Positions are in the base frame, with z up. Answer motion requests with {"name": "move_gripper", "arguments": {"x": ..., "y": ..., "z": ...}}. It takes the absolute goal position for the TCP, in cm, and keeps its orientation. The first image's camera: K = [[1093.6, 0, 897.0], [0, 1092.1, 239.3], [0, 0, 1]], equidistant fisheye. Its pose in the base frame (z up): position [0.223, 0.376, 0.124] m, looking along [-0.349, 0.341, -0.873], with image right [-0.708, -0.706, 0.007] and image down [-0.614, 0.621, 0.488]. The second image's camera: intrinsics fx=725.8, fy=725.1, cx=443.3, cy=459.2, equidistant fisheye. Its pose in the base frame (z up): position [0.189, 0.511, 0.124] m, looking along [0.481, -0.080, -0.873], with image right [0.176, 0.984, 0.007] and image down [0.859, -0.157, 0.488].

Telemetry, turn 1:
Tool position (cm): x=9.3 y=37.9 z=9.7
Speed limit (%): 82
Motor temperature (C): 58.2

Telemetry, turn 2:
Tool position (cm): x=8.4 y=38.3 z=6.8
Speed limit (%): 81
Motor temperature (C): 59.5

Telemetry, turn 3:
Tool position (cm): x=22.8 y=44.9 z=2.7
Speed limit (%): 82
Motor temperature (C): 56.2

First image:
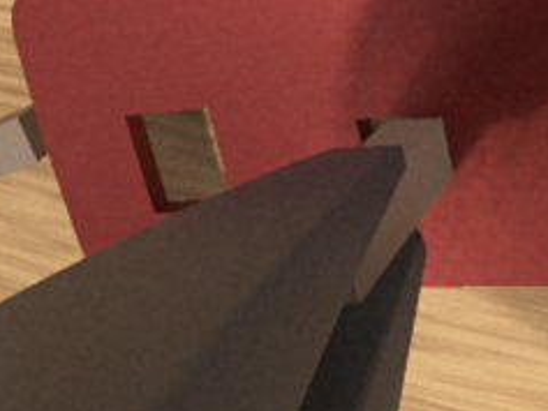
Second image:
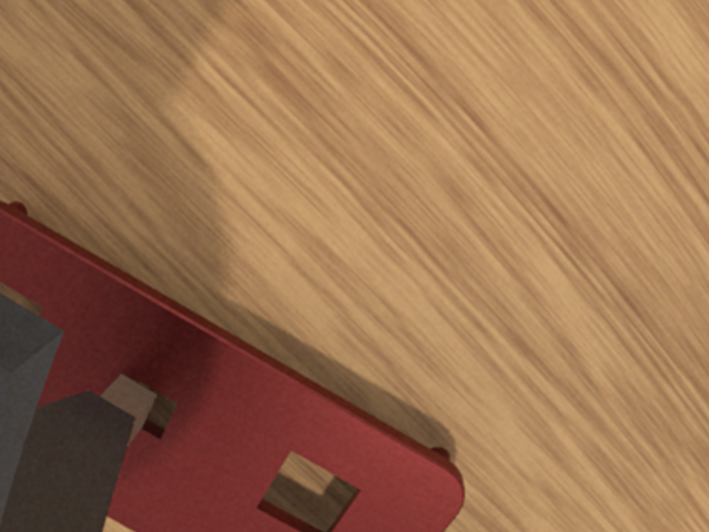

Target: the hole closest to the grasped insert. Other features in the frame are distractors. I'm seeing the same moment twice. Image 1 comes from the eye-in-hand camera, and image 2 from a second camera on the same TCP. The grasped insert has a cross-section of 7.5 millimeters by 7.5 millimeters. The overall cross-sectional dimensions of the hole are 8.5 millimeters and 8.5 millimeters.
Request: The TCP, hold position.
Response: {"name": "move_gripper", "arguments": {"x": 22.8, "y": 44.9, "z": 2.7}}
